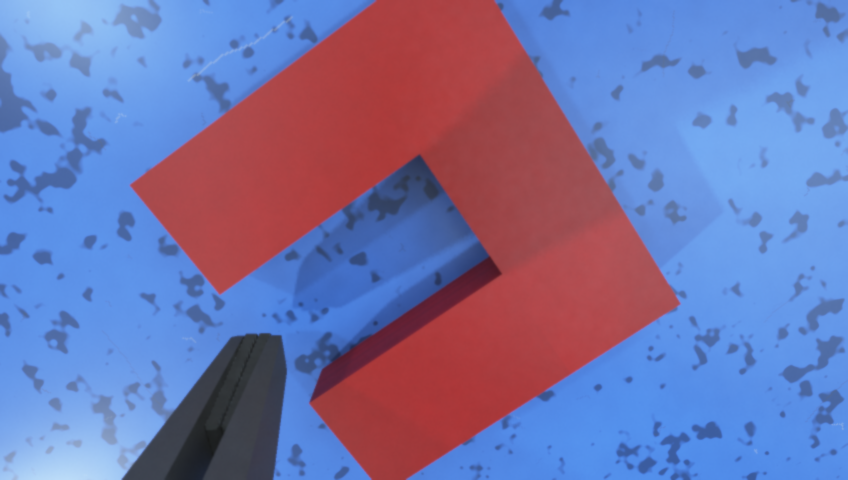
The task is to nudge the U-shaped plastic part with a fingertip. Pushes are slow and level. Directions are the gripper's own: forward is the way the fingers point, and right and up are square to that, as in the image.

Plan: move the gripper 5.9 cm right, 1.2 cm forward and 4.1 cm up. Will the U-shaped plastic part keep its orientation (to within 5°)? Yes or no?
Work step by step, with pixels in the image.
The push goes from (262, 348) to (560, 132).
In the image, it goes mostly right.
The center of mass is at (430, 228).
The push's line passes through the center of mass.
Pushing right, through the center of mass, slides it with almost no turn.
Answer: Yes
